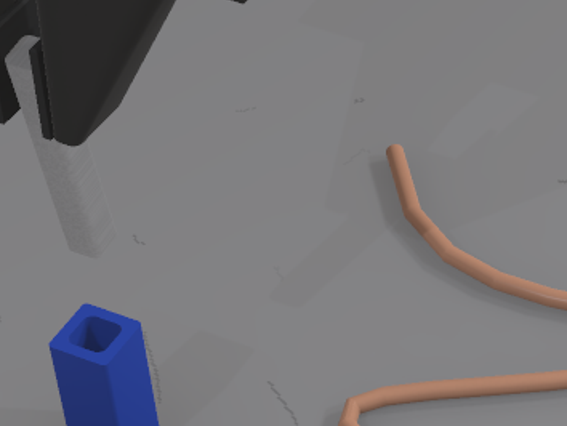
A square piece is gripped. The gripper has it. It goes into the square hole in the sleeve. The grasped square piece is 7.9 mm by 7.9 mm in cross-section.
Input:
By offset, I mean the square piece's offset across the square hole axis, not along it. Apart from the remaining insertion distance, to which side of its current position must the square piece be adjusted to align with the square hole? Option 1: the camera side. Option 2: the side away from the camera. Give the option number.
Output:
1
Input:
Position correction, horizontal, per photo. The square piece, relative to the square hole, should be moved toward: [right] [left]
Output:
Left
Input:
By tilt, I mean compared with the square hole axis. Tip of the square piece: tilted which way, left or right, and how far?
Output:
5° to the right
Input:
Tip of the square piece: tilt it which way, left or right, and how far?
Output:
5° to the left
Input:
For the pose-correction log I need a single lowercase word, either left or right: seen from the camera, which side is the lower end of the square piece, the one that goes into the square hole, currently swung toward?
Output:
right
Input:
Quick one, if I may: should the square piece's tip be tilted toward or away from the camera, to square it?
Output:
Toward
